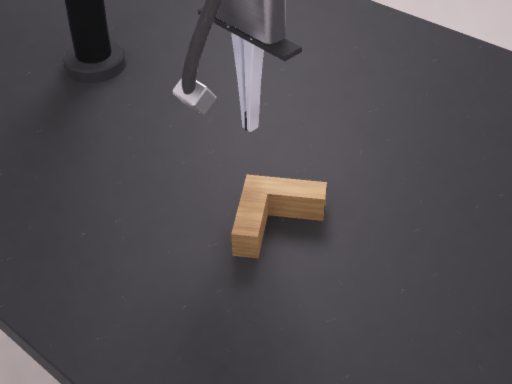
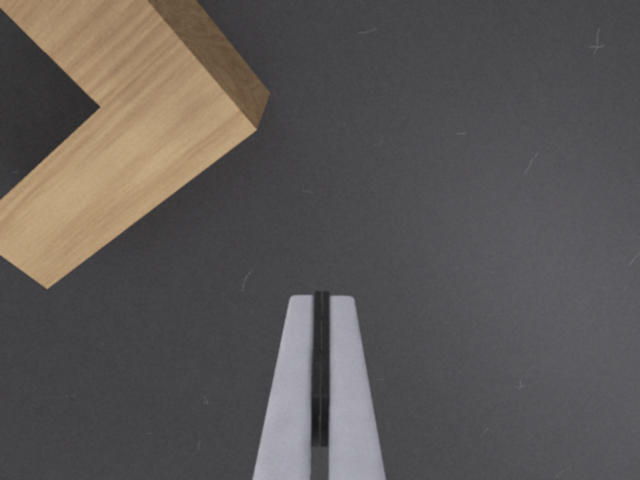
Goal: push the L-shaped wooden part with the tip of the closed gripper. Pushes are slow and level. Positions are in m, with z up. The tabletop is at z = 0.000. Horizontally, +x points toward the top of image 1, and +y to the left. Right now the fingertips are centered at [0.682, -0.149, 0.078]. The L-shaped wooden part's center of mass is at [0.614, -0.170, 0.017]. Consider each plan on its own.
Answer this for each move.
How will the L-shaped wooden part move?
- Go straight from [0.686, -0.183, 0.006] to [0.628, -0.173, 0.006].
It slides along with almost no turn.
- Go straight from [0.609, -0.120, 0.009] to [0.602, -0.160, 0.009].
It slides, and turns counterclockwise by about 15° (seen from above).
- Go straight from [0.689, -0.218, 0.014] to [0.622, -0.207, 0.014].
It slides, and turns clockwise by about 20° (seen from above).
